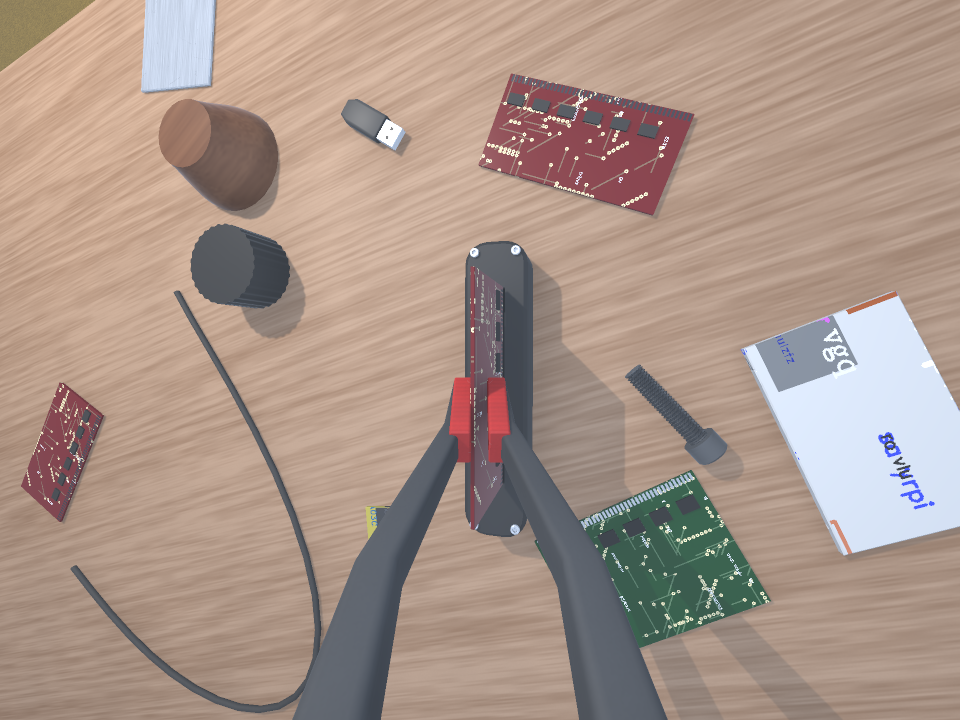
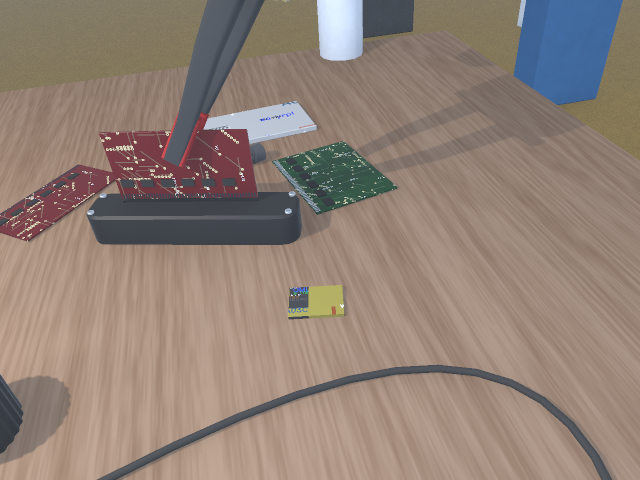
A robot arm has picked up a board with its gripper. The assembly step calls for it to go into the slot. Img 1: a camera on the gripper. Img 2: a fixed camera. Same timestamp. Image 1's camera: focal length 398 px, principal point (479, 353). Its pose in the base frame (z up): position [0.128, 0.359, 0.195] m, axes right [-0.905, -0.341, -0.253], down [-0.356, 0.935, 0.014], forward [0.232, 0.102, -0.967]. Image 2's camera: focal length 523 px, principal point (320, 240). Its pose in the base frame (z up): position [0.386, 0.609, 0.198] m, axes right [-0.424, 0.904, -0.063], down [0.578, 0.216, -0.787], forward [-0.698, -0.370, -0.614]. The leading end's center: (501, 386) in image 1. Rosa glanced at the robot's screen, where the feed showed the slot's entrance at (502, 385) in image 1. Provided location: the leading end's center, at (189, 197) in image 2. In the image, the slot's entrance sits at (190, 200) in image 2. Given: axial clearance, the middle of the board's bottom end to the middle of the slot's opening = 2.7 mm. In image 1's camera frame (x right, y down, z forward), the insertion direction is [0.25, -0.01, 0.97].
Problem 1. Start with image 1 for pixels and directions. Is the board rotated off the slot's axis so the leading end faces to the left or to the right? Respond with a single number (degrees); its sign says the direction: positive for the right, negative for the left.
0

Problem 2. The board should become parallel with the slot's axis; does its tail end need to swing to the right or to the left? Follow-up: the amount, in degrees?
0 degrees

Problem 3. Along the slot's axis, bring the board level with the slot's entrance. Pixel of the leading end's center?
(502, 385)

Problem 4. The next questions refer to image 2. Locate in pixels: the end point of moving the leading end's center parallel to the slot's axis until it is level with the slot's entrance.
(190, 200)

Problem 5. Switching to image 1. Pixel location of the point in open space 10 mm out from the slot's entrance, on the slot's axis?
(498, 387)

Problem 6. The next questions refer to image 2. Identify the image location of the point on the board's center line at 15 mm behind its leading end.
(184, 178)

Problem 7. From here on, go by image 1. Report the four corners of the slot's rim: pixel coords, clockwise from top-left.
(500, 291), (504, 291), (504, 479), (499, 479)

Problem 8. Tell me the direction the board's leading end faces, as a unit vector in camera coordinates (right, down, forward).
[0.26, -0.01, 0.97]
